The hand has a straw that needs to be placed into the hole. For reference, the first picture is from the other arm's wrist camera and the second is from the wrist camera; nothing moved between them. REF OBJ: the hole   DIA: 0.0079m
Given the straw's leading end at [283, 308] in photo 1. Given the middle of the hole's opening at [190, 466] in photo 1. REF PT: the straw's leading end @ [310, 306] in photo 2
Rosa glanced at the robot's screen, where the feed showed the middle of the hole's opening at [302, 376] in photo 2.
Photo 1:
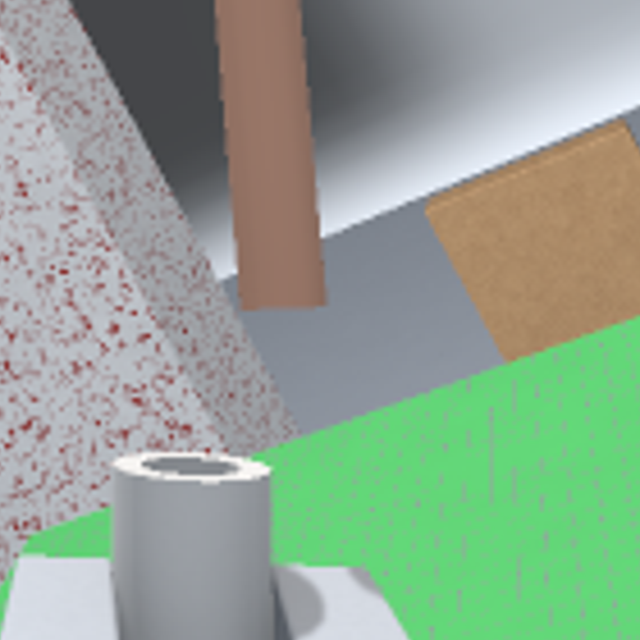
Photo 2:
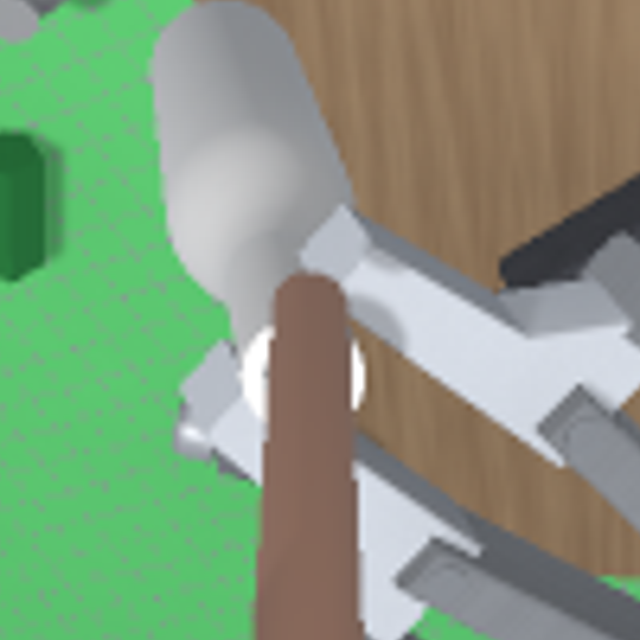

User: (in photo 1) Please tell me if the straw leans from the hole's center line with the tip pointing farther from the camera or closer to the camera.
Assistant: closer
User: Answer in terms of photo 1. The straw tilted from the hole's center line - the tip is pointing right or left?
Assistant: right
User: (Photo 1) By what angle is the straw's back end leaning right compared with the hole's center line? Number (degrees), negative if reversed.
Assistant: -4
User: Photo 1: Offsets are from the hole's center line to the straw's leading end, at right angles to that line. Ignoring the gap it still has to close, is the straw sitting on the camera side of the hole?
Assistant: No
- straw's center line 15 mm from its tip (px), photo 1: [268, 135]
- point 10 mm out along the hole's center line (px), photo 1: [189, 341]
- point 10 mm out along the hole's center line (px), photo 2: [312, 412]
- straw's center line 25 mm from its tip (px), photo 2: [309, 399]
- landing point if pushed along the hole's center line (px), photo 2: [299, 268]
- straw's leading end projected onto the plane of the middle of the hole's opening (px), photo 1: [285, 452]
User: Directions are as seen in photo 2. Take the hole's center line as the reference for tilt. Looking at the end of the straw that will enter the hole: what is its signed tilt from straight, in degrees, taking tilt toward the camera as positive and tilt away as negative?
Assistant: -2°
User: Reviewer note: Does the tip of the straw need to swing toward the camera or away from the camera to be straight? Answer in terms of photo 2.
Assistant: The tip needs to swing 2° toward the camera.
